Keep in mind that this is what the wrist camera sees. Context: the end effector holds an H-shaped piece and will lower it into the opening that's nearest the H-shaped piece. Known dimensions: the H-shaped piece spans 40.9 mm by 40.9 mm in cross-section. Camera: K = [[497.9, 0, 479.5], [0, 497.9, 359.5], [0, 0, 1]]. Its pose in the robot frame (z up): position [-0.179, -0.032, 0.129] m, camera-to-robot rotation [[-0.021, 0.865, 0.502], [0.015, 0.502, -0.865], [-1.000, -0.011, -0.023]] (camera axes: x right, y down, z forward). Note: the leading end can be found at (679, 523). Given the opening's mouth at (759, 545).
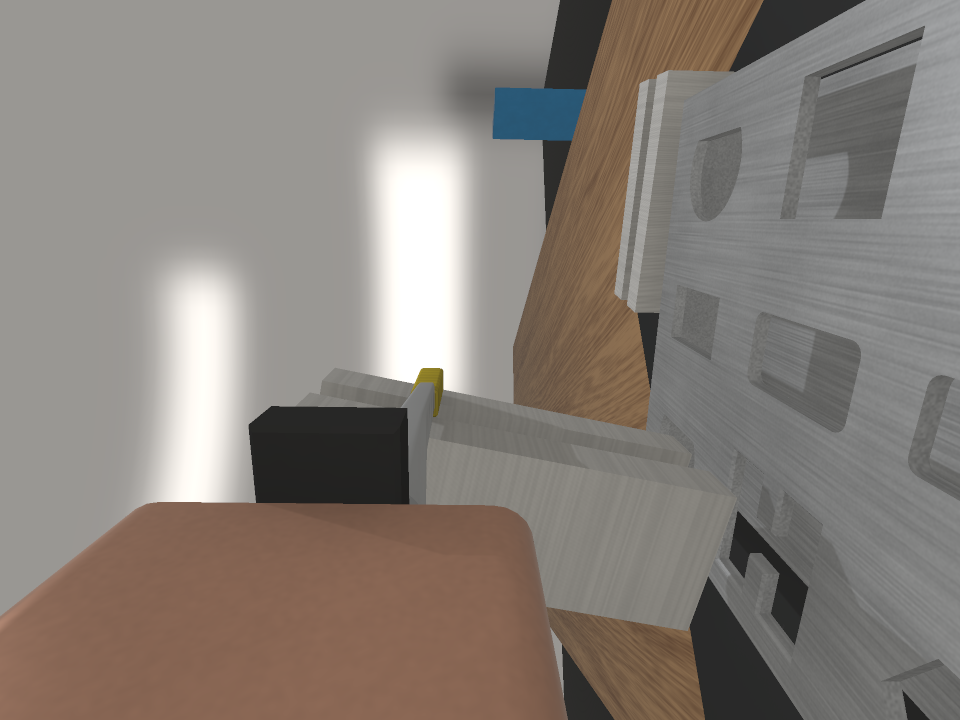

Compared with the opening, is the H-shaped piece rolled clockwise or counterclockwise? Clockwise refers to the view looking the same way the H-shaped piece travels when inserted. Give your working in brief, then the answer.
Across its leading end, its midline runs from (659, 581) to (700, 462)
Matched to the opening, that would run from (658, 579) to (701, 463)
So it's rolled about 2° counterclockwise
=> Counterclockwise
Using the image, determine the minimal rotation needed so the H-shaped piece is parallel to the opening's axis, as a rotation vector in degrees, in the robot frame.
[-3, 11, 0]
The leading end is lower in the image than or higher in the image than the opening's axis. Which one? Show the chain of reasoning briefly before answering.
Leading end at (679, 523), opening at (759, 545)
Gap along the axis ≈ 26.1 mm
Pushed straight in, it lands at (764, 523)
Its miss has a component of 21.4 px toward the top of the picture
Scale that way ≈ 3.51 px/mm
Offset = 21.4 / 3.51 = 6.1 mm
=> Higher
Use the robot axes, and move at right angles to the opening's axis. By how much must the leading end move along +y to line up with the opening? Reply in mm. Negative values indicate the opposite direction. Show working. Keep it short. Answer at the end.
Move toward the bottom of the picture ≈ 6.1 mm, along [0.65, 0.76, 0.00]
Move to the far side ≈ 4.9 mm, along [0.76, -0.65, 0.00]
y: 6.1 × 0.76 + 4.9 × -0.65 = 1.5 mm
=> 1.5
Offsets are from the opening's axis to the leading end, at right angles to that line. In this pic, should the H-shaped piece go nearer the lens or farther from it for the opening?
Farther
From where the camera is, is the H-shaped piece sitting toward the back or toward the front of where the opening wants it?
front
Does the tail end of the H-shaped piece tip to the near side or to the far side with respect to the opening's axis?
Near side
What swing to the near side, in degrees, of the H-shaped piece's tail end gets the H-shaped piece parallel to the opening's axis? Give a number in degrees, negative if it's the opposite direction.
-7
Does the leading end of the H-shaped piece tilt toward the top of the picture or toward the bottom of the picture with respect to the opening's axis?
Down
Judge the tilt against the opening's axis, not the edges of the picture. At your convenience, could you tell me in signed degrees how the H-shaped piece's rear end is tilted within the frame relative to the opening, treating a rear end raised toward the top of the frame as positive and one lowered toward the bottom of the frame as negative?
+9°
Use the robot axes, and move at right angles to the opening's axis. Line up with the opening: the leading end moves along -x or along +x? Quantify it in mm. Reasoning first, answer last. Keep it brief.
Move toward the bottom of the picture ≈ 6.1 mm, along [0.65, 0.76, 0.00]
Move to the far side ≈ 4.9 mm, along [0.76, -0.65, 0.00]
x: 6.1 × 0.65 + 4.9 × 0.76 = 7.7 mm
=> +x, 7.7 mm
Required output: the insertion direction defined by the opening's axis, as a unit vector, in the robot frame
[0.00, 0.00, -1.00]
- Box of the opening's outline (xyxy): [717, 457, 818, 644]
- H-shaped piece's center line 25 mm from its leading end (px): (600, 508)
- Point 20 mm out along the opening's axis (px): (695, 544)
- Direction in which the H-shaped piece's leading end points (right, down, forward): [0.98, 0.20, 0.07]
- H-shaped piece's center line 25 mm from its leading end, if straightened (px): (597, 523)
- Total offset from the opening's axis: 7.8 mm
